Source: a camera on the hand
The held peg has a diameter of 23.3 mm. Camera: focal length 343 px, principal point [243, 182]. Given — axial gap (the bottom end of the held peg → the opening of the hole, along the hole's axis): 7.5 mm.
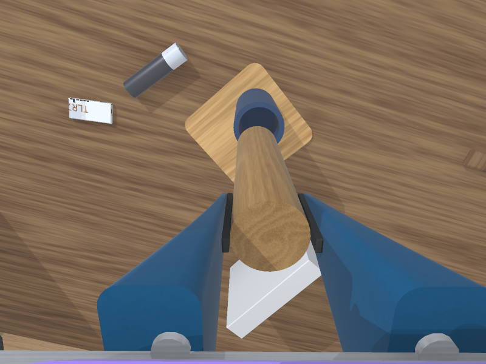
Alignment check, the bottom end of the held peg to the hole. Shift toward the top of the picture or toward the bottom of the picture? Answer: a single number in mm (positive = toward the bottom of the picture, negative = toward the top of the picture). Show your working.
Tip at [257, 145], hole at [259, 127]
Gap along the axis ≈ 7.5 mm
Pushed straight in, it lands at [256, 142]
Its miss has a component of 14.8 px toward the bottom of the picture
Scale that way ≈ 1.61 px/mm
Offset = 14.8 / 1.61 = 9.2 mm
So: -9.2
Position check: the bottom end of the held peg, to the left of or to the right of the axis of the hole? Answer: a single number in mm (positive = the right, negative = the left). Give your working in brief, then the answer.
Tip at [257, 145], hole at [259, 127]
Gap along the axis ≈ 7.5 mm
Pushed straight in, it lands at [256, 142]
Its miss has a component of 2.2 px to the left
Scale that way ≈ 1.65 px/mm
Offset = 2.2 / 1.65 = 1.3 mm
So: -1.3
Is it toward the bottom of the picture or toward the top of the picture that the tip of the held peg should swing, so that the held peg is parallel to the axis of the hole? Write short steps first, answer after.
Tip at [257, 145]
50 mm back along its center line: [260, 172]
If it were straight, that would be at [260, 175]
The difference has a component of 3.1 px toward the top of the picture
At about 2.06 px/mm, that's 3.1 / 2.06 = 1.5 mm
Its tail end leans asin(1.5 / 50) = 2° that way, so its tip points toward the bottom of the picture
So: Up
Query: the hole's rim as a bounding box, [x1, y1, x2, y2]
[238, 107, 279, 147]
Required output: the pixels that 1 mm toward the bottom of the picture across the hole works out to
1.6
